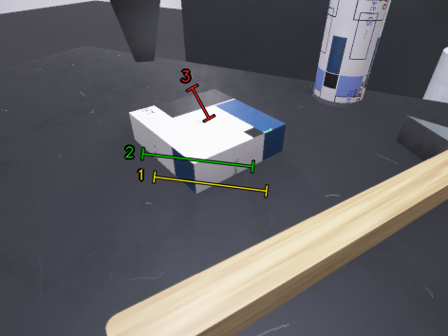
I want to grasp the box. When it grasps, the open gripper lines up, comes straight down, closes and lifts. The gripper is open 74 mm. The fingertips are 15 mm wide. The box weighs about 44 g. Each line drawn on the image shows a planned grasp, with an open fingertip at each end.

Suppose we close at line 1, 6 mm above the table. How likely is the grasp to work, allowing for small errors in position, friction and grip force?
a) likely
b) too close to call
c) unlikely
c
